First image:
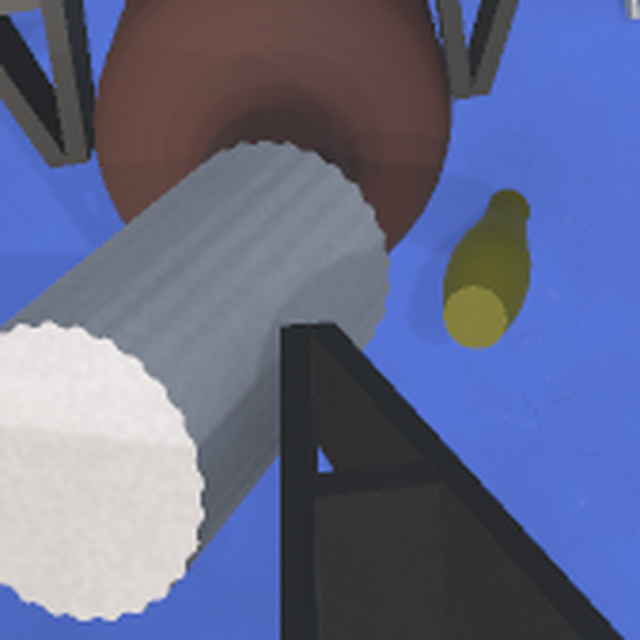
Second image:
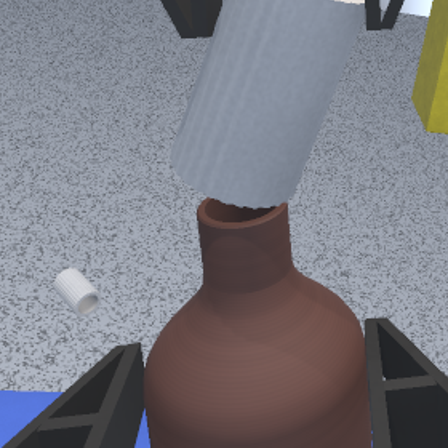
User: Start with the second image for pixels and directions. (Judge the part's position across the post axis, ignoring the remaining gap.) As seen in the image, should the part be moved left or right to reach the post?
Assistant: Right
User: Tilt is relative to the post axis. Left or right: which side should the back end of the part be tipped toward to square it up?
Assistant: Left
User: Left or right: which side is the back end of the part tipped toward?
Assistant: Right
